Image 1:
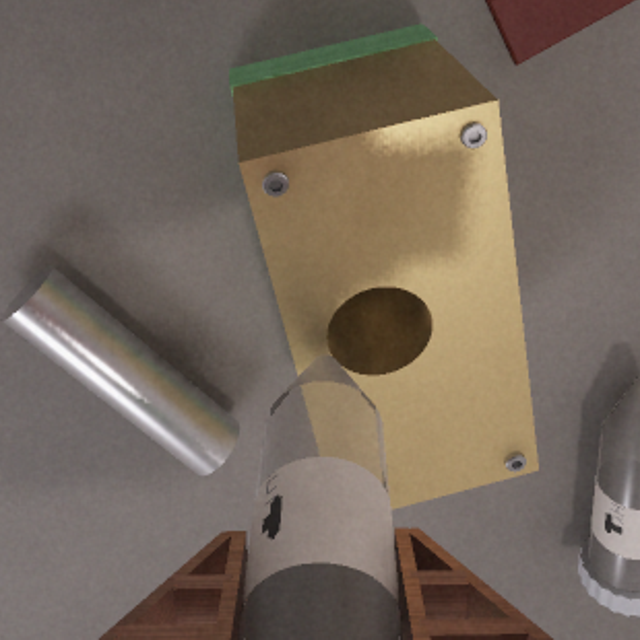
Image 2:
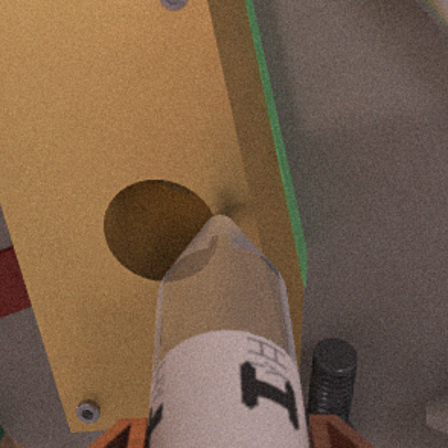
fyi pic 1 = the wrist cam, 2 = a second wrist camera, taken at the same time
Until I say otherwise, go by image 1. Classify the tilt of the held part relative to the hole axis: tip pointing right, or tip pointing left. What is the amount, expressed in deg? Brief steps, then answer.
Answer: Tip at (325, 365)
50 mm back along its center line: (321, 589)
If it were straight, that would be at (375, 604)
The difference has a component of 46.9 px left
At about 7.3 px/mm, that's 46.9 / 7.3 = 6.4 mm
Its rear end leans asin(6.4 / 50) = 7° that way, so its tip points right
Answer: right, 7 degrees
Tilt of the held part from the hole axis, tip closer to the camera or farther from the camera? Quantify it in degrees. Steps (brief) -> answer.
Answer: Tip at (325, 365)
50 mm back along its center line: (321, 589)
If it were straight, that would be at (375, 604)
The difference has a component of 24.9 px closer to the camera
At about 4.81 px/mm, that's 24.9 / 4.81 = 5.2 mm
Its rear end leans asin(5.2 / 50) = 6° that way, so its tip points farther from the camera
Answer: farther, 6 degrees
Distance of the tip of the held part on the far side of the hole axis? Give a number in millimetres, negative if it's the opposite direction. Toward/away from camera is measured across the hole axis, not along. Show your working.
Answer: Image 1: tip at (325, 365), hole at (380, 332)
Image 2: tip at (219, 227), hole at (160, 231)
Let g be the gap along the axis, d the offset away from image 1's camera, and s the offset to the right in image 1
s ≈ -12.5 mm
In image 1 it looks 2.8 mm out along the axis: 0.64 g + 0.77 d + 0.05 s = 2.8
In image 2 it looks -4.2 mm out along the axis: 0.57 g - 0.7 d + 0.43 s = -4.2
Solving: g = 3.7 mm, d = 1.4 mm
Answer: +1.4
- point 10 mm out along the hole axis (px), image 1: (390, 364)
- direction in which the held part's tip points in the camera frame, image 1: [0.01, -0.33, 0.95]
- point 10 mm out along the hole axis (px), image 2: (149, 263)
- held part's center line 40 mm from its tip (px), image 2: (226, 409)
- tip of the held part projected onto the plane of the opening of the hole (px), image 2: (222, 216)
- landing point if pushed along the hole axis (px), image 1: (322, 353)
